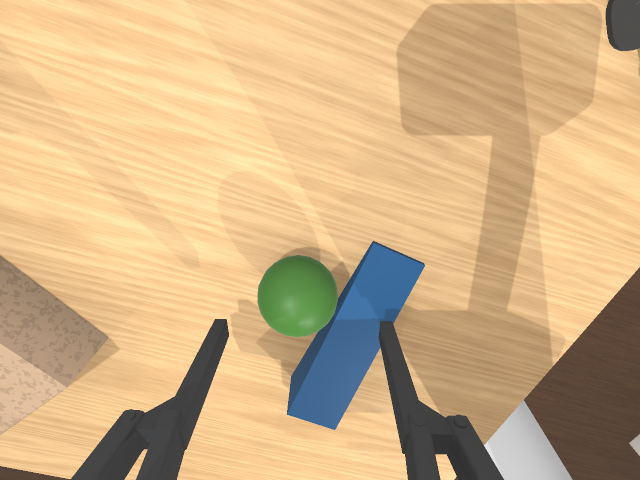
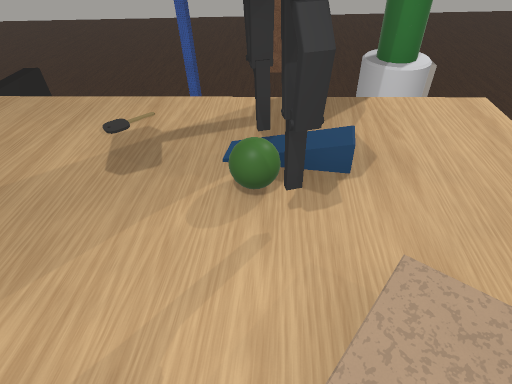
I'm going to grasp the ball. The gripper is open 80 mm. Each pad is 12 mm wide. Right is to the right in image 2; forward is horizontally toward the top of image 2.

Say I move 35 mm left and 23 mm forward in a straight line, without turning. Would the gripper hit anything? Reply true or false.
true
